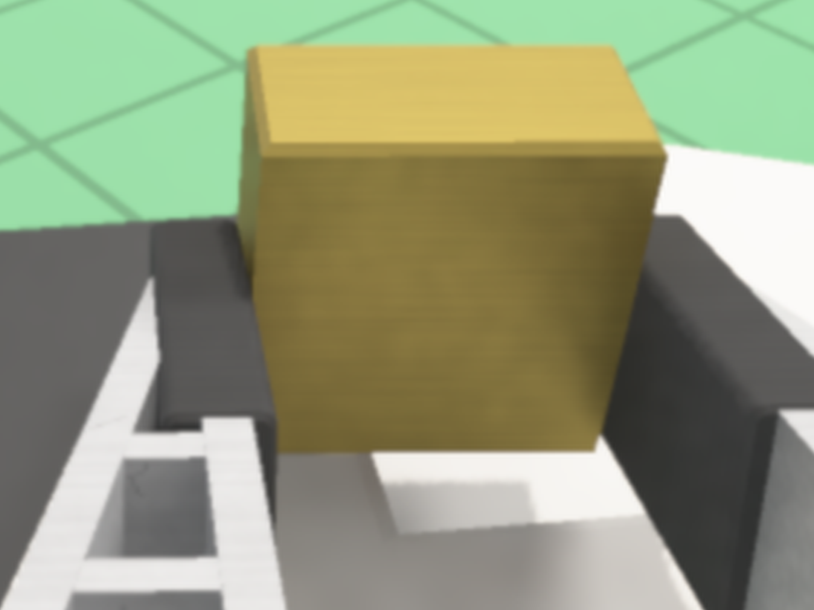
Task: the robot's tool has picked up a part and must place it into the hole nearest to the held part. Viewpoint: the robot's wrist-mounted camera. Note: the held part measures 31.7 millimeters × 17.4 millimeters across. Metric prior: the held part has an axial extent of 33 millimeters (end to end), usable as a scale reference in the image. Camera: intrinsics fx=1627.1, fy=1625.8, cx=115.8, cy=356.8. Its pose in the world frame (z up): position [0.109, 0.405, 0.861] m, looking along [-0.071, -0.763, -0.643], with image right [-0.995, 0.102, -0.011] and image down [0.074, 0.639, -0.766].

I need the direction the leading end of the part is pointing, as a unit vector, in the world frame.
[0.01, 0.02, -1.00]
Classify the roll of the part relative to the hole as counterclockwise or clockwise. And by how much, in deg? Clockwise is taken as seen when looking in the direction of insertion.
Clockwise, 6 deg
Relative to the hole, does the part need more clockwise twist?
No.
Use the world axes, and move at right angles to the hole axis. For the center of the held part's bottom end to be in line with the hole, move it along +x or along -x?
-x
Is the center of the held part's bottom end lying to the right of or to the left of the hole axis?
Left
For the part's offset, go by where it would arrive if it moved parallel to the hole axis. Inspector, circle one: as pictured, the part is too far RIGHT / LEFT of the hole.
Left
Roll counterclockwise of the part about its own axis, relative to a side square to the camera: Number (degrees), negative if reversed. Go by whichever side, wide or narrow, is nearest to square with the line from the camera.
+13
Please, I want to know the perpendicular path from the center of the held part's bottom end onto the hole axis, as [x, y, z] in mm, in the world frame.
[-14.6, 0.1, 0.0]
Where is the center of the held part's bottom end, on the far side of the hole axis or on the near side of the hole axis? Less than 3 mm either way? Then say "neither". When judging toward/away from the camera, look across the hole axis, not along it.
Near side
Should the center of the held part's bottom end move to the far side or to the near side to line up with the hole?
Far side
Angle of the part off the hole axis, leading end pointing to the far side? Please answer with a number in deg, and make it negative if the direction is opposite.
-1
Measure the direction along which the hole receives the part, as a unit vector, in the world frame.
[0.00, 0.00, -1.00]
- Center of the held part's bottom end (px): (404, 397)
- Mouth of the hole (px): (543, 444)
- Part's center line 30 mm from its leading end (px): (444, 119)
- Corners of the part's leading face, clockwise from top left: (238, 345), (546, 344), (583, 453), (249, 454)
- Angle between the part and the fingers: 76 deg
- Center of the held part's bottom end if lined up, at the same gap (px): (556, 386)
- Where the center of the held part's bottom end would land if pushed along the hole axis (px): (396, 455)
